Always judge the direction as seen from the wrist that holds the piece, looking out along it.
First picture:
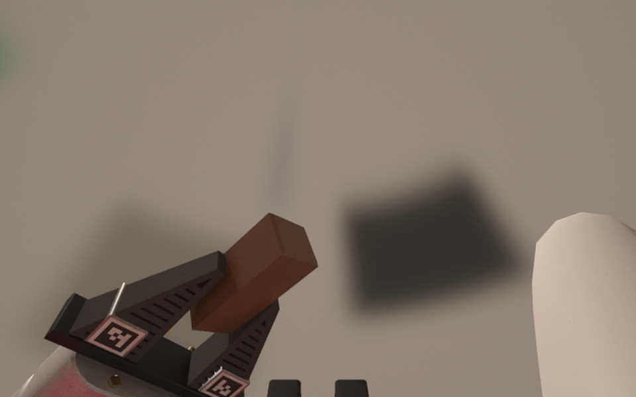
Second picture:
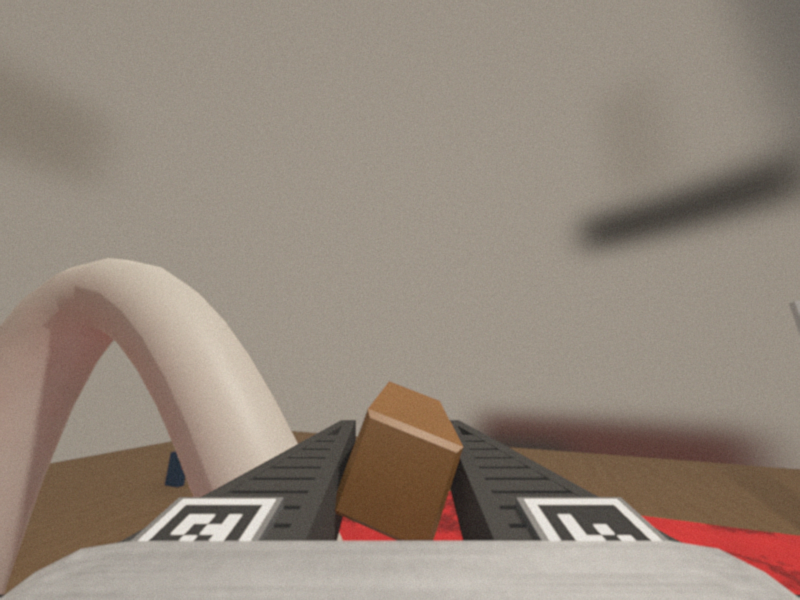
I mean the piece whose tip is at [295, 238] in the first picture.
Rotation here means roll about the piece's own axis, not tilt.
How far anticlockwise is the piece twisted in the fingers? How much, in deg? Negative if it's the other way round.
-20
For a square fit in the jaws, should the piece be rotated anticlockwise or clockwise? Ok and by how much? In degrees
anticlockwise, 20°
